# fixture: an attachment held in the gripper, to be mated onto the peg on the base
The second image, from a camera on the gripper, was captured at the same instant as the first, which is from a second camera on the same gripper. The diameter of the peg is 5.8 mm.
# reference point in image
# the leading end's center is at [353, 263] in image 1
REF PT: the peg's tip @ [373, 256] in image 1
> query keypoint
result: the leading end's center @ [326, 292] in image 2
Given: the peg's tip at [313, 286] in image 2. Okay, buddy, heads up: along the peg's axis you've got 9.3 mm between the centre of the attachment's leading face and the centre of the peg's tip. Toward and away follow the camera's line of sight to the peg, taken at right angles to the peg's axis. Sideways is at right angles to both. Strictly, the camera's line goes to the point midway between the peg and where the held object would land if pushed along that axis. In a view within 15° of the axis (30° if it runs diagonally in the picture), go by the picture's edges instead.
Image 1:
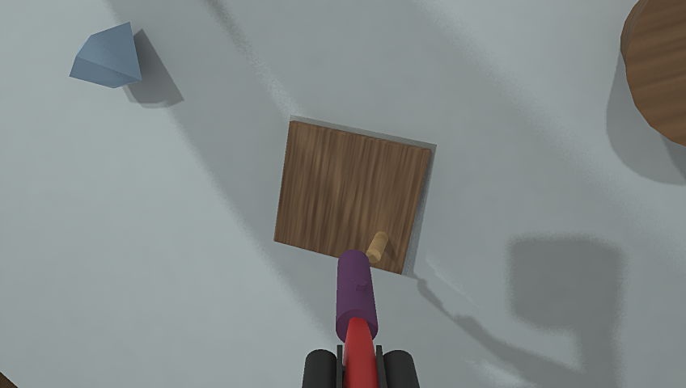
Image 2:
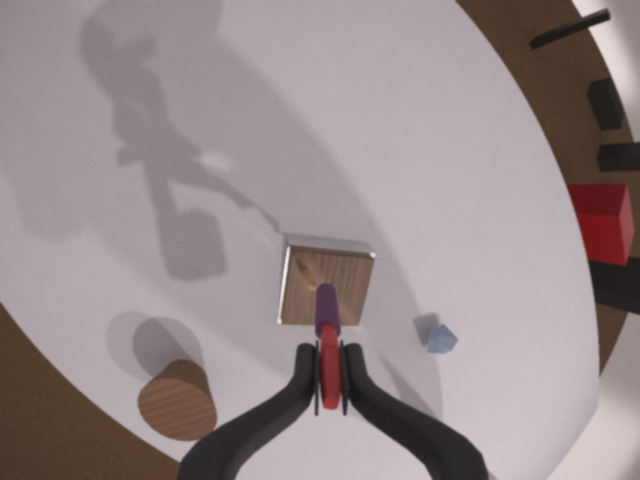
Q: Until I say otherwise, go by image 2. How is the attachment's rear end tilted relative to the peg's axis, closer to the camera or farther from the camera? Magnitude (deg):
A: 7° closer
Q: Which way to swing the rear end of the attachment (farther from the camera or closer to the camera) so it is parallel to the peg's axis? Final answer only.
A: Farther
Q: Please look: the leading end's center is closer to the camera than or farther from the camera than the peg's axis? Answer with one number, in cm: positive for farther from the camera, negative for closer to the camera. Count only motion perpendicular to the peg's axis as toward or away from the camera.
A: 0.27
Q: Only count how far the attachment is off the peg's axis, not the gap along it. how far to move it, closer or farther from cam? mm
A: closer, 2.7 mm
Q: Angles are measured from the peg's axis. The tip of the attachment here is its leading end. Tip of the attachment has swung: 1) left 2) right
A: 2
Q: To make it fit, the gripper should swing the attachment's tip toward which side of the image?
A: Left
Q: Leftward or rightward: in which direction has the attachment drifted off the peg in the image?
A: Rightward
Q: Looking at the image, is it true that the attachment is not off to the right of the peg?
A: No
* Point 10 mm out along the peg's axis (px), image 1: [368, 266]
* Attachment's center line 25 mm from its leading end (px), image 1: [355, 298]
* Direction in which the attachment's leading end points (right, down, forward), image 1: [0.00, -0.27, 0.96]
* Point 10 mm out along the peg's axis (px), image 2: [316, 293]
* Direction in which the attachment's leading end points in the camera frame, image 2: [0.00, -0.27, 0.96]
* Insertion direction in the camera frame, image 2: [-0.24, -0.27, 0.93]
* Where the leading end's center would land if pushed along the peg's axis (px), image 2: [322, 285]
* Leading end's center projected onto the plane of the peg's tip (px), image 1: [358, 254]
